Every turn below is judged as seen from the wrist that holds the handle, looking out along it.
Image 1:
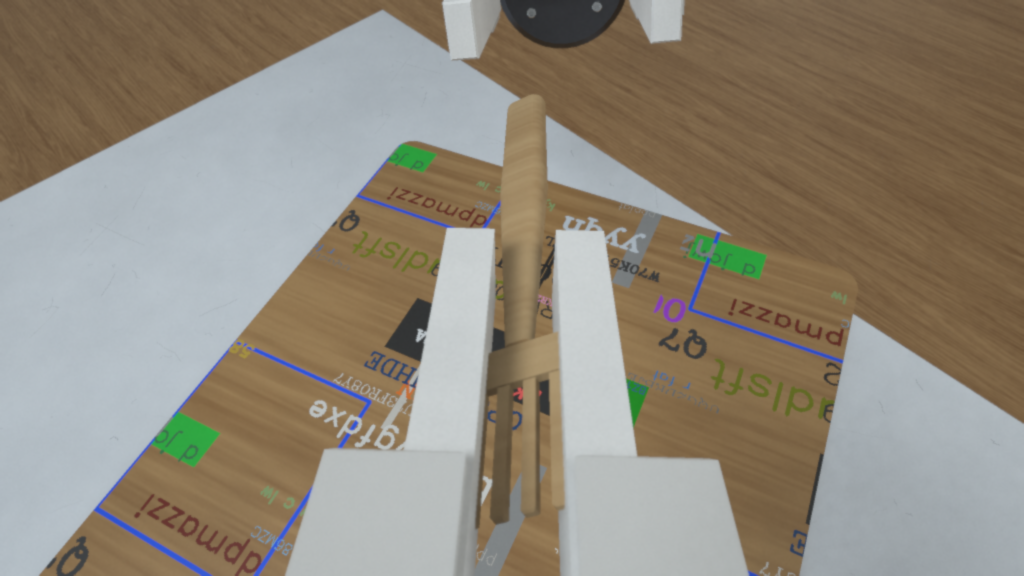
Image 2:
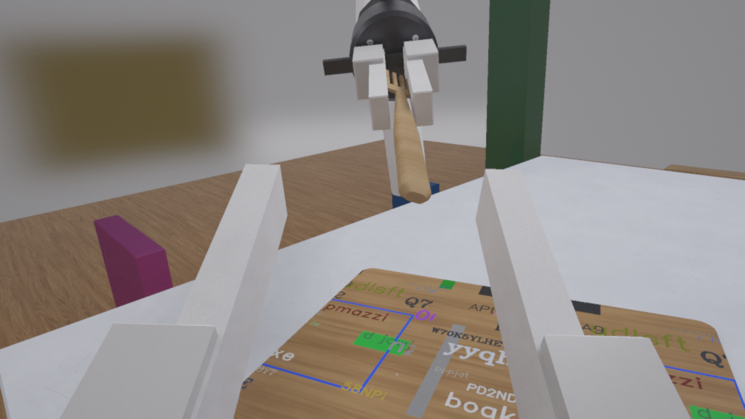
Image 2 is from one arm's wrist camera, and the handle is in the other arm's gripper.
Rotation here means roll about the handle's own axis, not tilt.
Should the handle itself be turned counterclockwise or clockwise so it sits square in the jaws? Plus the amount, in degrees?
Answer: 25° clockwise
